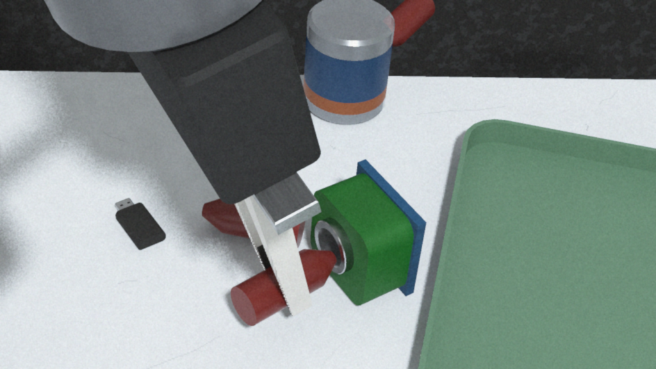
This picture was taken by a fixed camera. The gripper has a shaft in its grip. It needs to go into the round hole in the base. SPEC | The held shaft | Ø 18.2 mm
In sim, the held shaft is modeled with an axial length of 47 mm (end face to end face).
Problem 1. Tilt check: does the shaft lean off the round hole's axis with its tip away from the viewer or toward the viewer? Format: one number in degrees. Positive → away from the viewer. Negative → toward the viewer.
4

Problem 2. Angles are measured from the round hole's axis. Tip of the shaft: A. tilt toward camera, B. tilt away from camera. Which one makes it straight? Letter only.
A

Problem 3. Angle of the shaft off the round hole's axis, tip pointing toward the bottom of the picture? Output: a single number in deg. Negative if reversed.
-5

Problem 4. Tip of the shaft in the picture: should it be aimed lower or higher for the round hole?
lower

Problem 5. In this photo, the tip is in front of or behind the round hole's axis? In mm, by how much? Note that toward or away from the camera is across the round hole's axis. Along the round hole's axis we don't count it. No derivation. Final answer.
in front, 1.6 mm
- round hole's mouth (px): (329, 247)
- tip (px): (331, 257)
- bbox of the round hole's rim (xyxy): [318, 228, 341, 267]
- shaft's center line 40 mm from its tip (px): (257, 298)
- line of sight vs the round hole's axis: 66 degrees
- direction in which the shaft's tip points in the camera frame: [0.77, -0.39, 0.50]
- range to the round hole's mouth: 44.9 cm
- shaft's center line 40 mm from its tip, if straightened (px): (251, 291)
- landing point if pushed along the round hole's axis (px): (334, 256)
